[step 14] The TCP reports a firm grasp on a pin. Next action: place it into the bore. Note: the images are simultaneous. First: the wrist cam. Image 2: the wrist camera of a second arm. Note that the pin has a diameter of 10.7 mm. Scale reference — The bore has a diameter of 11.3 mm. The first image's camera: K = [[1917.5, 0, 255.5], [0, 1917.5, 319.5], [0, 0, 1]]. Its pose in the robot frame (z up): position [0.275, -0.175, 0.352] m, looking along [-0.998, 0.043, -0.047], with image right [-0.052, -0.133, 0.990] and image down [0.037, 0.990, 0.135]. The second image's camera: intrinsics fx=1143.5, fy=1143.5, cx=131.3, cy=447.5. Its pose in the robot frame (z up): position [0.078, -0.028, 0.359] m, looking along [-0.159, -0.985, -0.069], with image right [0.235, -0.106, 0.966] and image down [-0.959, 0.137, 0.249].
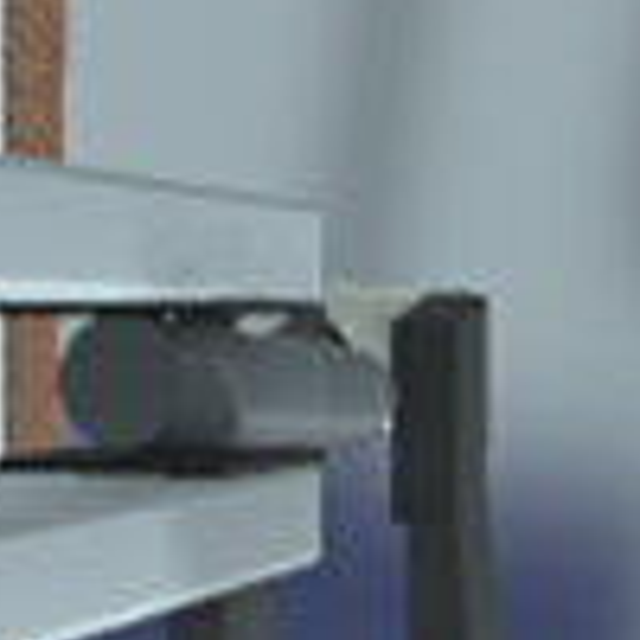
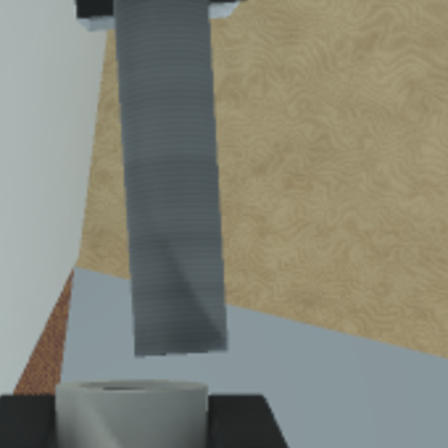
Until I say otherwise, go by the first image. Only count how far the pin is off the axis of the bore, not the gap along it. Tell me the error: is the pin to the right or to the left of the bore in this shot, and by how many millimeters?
To the right, 5.6 millimeters
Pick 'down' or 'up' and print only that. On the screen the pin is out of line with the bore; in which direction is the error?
down
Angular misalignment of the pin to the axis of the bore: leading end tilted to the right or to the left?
right
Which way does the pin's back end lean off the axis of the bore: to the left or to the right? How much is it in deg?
left, 3.5°
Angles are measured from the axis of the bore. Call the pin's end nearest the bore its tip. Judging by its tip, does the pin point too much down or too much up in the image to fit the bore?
down
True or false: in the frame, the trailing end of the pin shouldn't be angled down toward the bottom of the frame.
False
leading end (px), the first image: [346, 397]
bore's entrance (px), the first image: [305, 364]
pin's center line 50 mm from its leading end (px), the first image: [167, 383]
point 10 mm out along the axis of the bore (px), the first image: [280, 367]
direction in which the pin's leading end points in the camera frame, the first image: [0.34, 0.06, 0.94]
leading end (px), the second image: [181, 354]
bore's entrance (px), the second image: [131, 385]
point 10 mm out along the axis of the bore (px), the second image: [131, 299]
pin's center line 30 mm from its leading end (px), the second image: [165, 87]
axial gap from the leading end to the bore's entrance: 3.9 mm
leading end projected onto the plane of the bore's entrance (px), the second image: [181, 387]
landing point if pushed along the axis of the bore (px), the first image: [355, 395]
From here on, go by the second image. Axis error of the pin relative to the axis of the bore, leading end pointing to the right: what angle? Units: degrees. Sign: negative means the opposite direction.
+3.6
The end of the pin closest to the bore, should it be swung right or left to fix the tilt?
It should be swung left.
